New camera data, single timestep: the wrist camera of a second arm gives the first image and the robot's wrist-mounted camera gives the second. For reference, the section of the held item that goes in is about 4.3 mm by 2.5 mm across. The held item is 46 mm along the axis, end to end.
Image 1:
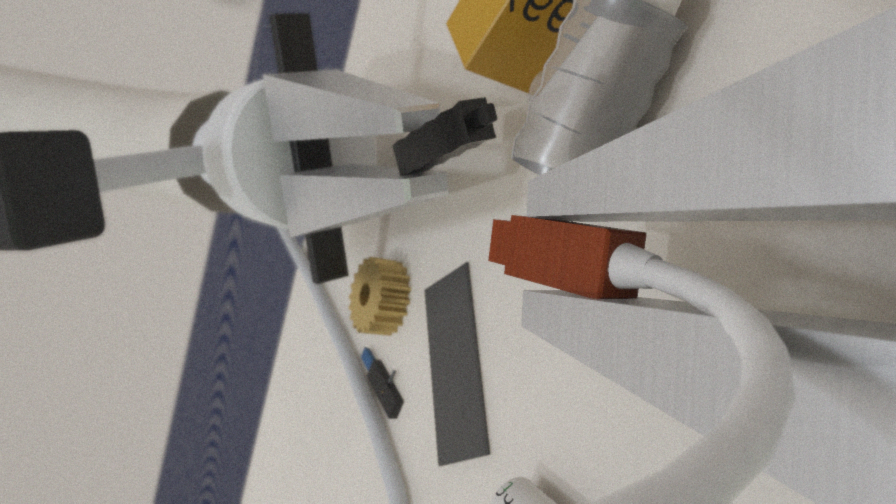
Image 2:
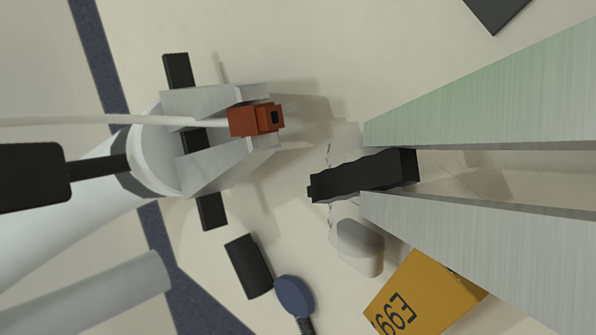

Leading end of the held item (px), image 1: (491, 112)
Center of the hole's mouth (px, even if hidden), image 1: (503, 240)
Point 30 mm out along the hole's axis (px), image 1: (429, 225)
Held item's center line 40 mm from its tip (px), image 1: (415, 154)
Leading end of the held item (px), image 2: (309, 191)
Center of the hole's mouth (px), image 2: (274, 117)
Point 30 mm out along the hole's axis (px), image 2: (322, 111)
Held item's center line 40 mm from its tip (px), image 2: (393, 168)
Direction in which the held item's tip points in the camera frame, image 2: [-0.56, 0.22, 0.80]
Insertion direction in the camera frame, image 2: [-0.54, -0.04, 0.84]
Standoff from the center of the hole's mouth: 12 mm
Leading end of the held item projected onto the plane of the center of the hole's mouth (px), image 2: (291, 188)
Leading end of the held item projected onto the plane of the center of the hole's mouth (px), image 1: (527, 109)
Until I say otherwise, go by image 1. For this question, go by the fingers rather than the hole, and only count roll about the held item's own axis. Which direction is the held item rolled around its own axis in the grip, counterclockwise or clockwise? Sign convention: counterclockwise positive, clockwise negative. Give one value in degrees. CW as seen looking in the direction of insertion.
-1.4
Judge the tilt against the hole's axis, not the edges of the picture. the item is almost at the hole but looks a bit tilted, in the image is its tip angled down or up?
its tip is angled up.
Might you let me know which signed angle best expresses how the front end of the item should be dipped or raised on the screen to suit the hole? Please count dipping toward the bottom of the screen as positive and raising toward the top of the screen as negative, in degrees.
+14.2°
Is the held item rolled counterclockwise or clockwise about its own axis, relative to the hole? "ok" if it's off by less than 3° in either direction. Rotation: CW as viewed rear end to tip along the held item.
Clockwise
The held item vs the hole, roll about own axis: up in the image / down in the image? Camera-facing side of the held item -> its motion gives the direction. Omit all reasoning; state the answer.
Down
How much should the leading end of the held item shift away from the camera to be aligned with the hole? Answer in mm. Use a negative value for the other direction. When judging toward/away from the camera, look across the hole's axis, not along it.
-4
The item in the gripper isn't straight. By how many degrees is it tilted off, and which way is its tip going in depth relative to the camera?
5.0°, tip toward the camera
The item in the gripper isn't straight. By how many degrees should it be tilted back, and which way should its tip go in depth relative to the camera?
5.0°, tip away from the camera
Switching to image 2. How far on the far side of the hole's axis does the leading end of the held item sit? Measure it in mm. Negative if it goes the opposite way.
8
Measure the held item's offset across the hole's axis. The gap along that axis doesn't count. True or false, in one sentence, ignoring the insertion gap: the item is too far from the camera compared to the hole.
True, it is too far from the camera.
